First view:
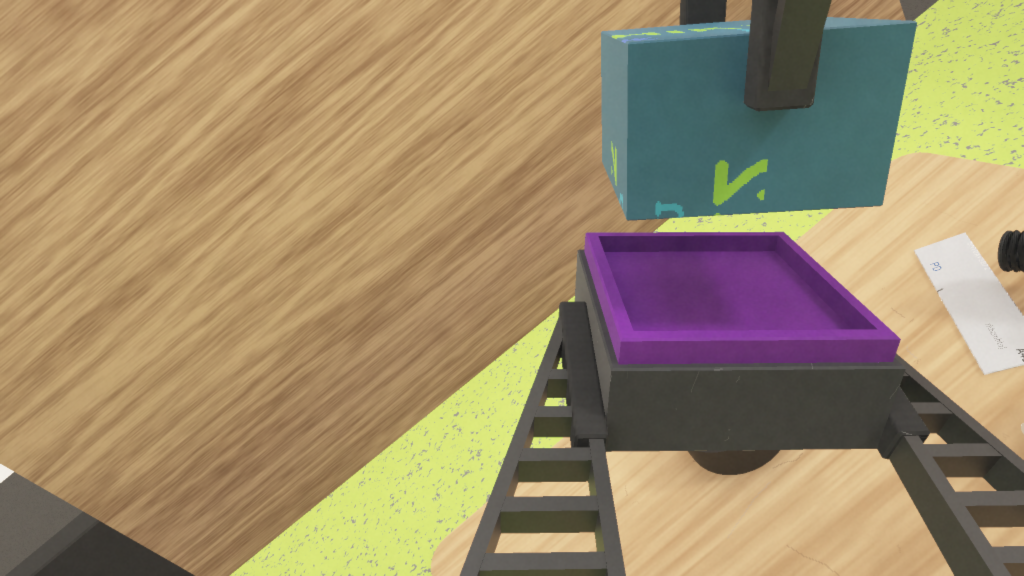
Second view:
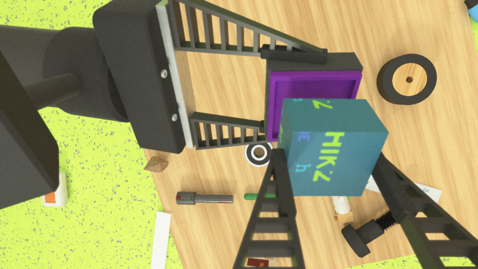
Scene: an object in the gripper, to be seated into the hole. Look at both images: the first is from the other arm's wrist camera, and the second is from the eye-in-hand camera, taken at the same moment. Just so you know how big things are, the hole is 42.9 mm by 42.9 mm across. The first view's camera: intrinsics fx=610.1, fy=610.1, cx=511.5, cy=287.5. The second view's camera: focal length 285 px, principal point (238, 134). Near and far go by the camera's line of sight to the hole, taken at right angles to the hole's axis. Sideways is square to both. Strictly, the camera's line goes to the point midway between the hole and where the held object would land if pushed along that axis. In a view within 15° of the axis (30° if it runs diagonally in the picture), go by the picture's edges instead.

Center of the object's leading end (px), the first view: (718, 181)
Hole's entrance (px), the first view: (717, 275)
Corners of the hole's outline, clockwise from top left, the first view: (598, 236), (778, 235), (877, 329), (633, 331)
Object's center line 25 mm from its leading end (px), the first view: (728, 40)
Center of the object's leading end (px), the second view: (316, 131)
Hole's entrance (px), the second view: (310, 112)
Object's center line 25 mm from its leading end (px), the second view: (329, 164)
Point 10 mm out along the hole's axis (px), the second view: (313, 123)
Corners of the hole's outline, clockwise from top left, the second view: (275, 80), (356, 80), (339, 138), (272, 138)
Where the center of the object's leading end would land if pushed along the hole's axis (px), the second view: (311, 108)
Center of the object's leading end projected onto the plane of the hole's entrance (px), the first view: (703, 275)
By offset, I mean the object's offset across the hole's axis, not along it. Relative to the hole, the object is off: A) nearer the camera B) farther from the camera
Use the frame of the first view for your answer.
A
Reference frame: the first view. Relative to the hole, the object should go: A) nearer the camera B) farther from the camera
B
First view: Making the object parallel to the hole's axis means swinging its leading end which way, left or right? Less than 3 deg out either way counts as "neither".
Left
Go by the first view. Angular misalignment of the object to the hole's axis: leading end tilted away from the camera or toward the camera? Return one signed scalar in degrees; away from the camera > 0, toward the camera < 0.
-1
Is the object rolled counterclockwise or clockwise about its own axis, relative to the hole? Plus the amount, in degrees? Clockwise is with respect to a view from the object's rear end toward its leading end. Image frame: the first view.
Clockwise, 3 deg
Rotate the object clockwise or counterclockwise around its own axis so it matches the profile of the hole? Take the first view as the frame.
Counterclockwise
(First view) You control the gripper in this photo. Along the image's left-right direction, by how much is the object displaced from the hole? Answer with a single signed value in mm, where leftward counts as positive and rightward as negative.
+2.7 mm
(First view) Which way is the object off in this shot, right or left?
It's off to the left.
